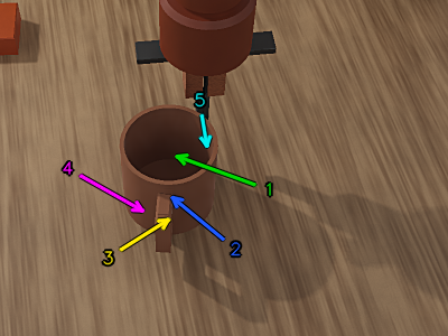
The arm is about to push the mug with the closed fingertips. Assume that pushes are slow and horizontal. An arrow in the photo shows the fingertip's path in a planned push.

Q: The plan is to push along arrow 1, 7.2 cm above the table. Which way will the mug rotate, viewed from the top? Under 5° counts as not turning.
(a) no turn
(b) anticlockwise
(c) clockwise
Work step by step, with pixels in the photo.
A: The push goes from (254, 184) to (177, 156).
In the photo, it goes mostly left.
The center of mass is at (168, 180). Projected to the push's height, it's at (168, 153).
The push's line passes through the center of mass.
Pushing left, through the center of mass, slides it with almost no turn.
Answer: a
